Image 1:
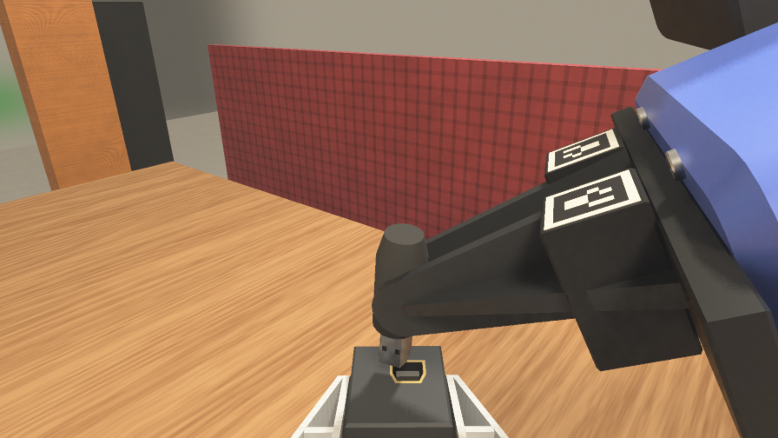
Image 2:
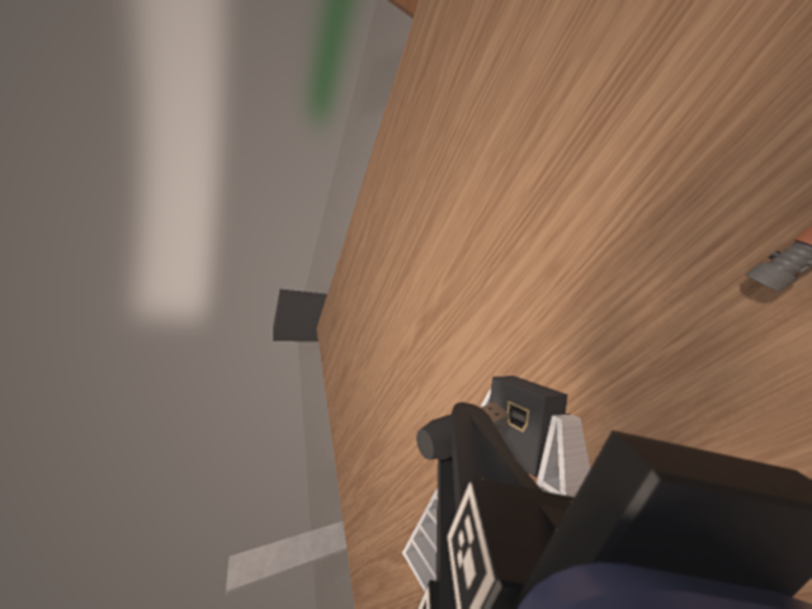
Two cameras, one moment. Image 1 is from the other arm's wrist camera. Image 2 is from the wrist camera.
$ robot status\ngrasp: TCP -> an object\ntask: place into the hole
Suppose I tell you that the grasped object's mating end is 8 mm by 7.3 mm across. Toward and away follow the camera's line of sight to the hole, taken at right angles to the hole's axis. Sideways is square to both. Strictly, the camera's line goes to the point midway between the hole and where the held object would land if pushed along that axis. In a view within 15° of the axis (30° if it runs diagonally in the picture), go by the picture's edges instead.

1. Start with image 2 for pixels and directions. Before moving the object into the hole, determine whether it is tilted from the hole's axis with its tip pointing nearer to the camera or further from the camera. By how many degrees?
0°

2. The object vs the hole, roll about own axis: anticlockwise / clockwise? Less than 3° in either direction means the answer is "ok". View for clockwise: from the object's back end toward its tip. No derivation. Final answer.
Clockwise

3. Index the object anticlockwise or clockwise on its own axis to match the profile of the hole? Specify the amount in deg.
Anticlockwise, 17°

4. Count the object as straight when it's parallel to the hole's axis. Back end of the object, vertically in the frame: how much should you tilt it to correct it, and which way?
8°, up

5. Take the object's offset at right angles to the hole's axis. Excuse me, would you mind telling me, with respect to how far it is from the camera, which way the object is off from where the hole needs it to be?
Too far from the camera

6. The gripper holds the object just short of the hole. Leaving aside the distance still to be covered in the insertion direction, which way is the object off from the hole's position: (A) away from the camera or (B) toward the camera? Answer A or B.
A

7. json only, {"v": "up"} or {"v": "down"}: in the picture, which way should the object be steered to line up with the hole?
{"v": "down"}

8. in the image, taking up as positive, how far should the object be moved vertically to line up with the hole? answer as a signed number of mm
-1.6 mm
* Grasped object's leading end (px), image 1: (393, 356)
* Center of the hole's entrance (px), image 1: (407, 371)
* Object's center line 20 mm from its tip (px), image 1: (398, 299)
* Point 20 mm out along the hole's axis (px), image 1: (408, 311)
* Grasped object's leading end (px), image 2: (500, 415)
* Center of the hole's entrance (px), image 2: (517, 416)
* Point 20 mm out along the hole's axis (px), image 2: (482, 422)
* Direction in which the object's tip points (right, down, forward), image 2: [0.83, -0.02, 0.55]
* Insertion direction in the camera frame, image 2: [0.86, 0.10, 0.50]
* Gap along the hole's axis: 5.6 mm
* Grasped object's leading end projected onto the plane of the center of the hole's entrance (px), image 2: (509, 413)
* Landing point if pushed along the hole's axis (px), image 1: (393, 372)

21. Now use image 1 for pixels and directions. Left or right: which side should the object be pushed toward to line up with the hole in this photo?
right
